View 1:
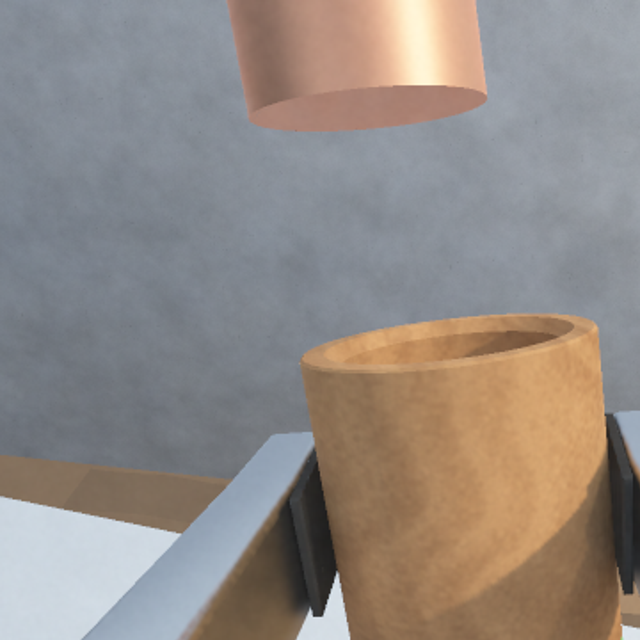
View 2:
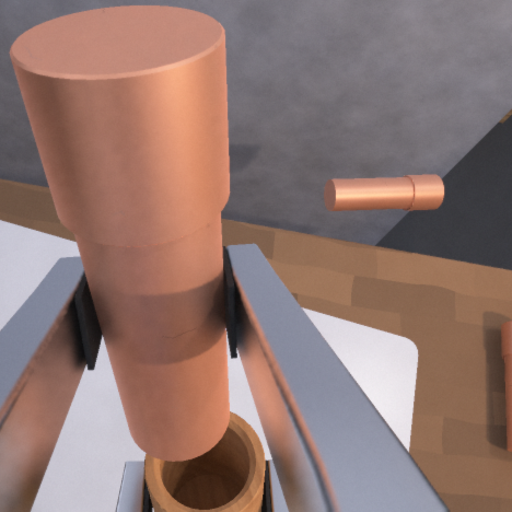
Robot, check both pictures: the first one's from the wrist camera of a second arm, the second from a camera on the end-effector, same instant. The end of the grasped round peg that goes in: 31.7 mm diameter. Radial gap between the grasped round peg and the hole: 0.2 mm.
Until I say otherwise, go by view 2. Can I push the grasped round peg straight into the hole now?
No. Tilt the grasped round peg's tail end 3° closer to the camera, pivoting on its leading end. Shift the grasped round peg 6.6 mm right and 1.5 mm closer to the camera. Then guide it straight in.
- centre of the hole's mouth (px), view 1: [450, 337]
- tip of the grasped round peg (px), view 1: [371, 110]
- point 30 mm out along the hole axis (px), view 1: [421, 117]
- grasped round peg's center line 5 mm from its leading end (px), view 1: [365, 71]
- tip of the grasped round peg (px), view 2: [179, 413]
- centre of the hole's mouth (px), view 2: [204, 460]
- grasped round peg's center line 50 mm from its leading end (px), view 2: [160, 299]
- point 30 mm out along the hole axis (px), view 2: [200, 417]
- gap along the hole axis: 31.6 mm
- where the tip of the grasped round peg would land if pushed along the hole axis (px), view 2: [185, 458]
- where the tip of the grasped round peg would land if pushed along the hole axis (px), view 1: [404, 341]
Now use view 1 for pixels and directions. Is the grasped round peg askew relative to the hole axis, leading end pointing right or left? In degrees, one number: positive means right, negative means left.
1
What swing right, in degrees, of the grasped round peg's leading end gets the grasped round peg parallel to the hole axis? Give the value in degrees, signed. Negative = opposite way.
-1
